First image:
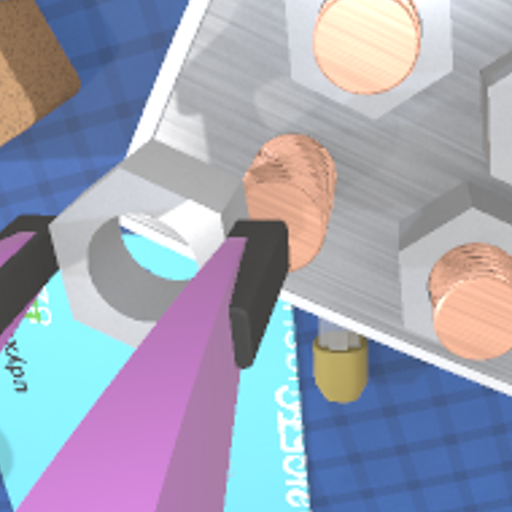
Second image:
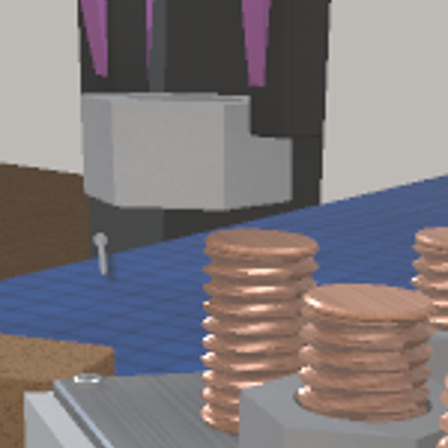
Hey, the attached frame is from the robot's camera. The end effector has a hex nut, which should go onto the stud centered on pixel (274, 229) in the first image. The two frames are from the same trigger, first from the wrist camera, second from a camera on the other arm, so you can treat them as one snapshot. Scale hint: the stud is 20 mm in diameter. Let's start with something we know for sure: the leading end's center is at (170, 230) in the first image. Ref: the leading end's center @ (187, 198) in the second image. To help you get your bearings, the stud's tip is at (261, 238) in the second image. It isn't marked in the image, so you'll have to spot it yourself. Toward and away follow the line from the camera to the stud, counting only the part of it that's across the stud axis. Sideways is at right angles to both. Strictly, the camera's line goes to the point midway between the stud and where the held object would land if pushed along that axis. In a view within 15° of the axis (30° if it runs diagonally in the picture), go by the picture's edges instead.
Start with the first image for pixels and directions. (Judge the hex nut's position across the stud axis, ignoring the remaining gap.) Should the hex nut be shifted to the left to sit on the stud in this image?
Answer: No
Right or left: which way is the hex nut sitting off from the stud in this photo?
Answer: left
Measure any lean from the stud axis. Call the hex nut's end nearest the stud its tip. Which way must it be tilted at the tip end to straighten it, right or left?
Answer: left
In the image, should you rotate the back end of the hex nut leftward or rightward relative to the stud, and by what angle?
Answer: Rightward, 2.7°
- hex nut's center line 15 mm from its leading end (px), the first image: (145, 264)
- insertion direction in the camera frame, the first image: [-0.04, -0.32, 0.95]
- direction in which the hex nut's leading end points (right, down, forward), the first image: [0.01, -0.32, 0.95]
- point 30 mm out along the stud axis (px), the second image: (268, 53)
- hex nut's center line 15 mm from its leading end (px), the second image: (185, 110)
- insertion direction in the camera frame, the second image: [-0.07, 0.93, 0.37]
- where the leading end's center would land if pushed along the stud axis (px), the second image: (187, 219)
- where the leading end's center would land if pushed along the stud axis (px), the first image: (175, 222)
